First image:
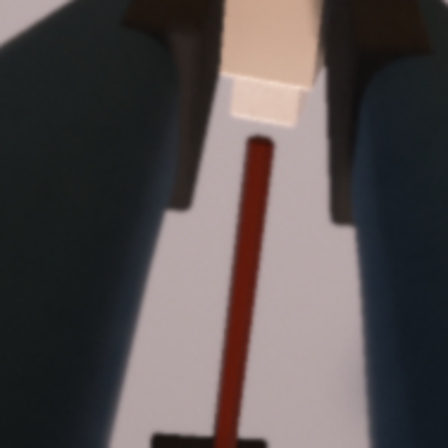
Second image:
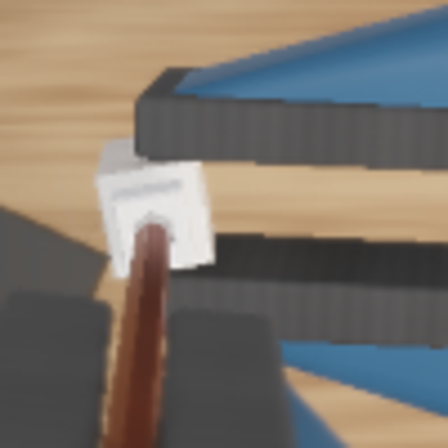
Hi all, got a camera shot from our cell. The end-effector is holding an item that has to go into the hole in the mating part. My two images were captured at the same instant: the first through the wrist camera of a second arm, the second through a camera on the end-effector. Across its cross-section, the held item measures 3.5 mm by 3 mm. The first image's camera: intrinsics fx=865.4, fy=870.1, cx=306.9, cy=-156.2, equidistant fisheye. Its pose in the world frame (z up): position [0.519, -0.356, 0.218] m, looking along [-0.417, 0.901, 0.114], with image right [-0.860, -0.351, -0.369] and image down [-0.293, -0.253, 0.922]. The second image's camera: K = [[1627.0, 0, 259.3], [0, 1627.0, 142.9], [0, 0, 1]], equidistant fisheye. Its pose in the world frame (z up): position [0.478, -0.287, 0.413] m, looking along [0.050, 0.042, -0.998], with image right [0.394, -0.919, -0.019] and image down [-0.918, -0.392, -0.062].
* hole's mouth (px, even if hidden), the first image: (268, 112)
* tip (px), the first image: (261, 139)
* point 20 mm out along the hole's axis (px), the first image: (251, 258)
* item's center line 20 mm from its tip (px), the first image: (243, 280)
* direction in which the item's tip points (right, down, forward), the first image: [0.13, -0.99, -0.06]
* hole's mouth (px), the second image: (153, 234)
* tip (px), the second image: (152, 238)
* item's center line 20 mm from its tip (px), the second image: (146, 298)
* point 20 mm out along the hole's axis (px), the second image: (147, 293)
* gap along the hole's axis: 4 mm
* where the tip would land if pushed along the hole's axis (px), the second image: (153, 228)
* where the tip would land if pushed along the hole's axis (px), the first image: (264, 111)
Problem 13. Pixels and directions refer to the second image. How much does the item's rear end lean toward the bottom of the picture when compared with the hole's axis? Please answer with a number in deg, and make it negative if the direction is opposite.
0
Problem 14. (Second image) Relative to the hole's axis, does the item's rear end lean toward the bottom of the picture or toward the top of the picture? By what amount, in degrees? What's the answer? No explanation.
0 deg
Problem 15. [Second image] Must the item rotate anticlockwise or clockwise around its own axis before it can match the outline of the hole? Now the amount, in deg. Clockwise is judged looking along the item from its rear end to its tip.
Can't tell exactly from this view: somewhere between 20 deg clockwise and 9 deg anticlockwise. I'd look again from closer, or from another side.
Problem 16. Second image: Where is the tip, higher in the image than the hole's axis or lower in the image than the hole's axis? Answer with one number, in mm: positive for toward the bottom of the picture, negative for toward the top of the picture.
-1
